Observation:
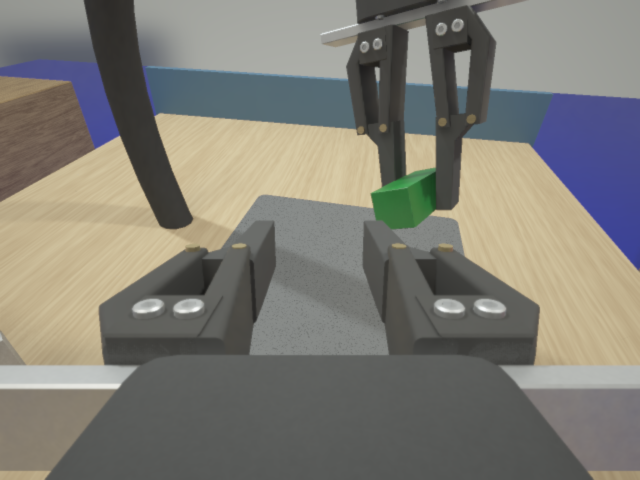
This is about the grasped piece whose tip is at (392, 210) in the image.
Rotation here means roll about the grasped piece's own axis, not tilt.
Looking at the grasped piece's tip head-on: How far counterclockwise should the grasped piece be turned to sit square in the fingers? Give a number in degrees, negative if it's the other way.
-9

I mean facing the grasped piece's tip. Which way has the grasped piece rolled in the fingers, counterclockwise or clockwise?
counterclockwise

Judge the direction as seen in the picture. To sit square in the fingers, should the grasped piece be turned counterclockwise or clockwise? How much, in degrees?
clockwise, 9°

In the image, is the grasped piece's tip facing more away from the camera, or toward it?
toward

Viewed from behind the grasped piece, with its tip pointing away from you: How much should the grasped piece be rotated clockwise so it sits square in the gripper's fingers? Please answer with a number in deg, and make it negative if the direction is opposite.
-9
